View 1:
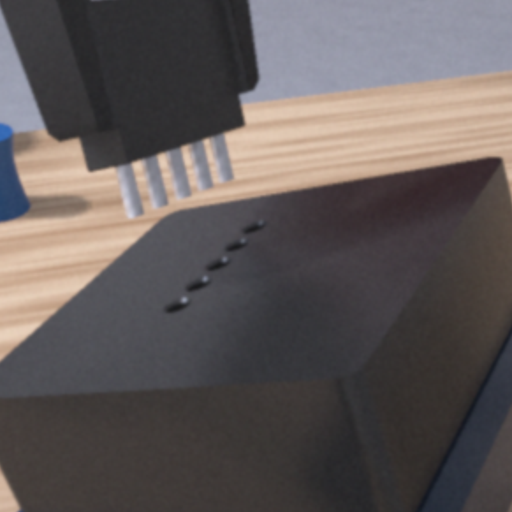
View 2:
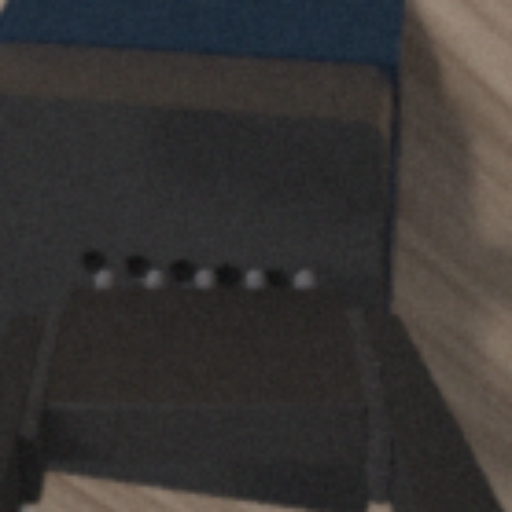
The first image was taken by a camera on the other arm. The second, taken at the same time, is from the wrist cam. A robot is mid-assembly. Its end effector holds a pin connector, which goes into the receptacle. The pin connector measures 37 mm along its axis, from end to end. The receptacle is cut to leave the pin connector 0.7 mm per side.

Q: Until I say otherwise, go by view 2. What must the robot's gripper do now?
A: Swing the pin connector's tail end 11 degrees left and 5 degrees to the far side, pivoting on its leading end. Move the pin connector 4 mm left and 9 mm to the far side. Then slide it straight in.
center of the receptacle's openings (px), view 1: (218, 264)
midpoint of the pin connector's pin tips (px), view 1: (184, 197)
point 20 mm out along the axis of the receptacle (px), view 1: (181, 164)
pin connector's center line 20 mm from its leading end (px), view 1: (158, 91)
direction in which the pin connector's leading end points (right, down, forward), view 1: [0.24, 0.94, 0.25]
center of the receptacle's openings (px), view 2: (182, 273)
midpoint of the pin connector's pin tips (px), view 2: (206, 279)
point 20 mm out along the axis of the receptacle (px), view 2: (152, 341)
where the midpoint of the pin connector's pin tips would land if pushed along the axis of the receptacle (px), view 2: (220, 242)
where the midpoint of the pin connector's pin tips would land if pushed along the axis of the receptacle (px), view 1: (204, 252)
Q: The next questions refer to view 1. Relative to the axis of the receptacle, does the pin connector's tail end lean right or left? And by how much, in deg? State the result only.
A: 7 degrees right
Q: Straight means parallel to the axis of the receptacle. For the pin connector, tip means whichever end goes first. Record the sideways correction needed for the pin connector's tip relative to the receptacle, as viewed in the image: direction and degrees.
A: Right, 7°
